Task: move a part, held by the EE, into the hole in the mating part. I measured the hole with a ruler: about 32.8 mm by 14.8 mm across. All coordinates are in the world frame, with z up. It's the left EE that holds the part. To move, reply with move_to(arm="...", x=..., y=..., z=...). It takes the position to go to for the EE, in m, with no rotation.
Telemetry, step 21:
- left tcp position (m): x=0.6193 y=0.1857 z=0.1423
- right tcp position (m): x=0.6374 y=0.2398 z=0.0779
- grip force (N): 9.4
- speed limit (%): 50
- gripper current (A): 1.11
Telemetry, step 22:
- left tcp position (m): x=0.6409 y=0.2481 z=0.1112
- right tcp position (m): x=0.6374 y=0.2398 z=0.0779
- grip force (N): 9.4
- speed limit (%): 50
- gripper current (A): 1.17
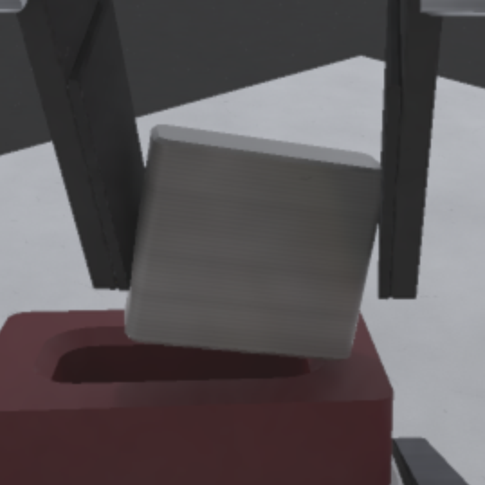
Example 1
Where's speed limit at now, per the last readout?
50%
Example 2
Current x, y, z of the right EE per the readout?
x=0.6374 y=0.2398 z=0.0779
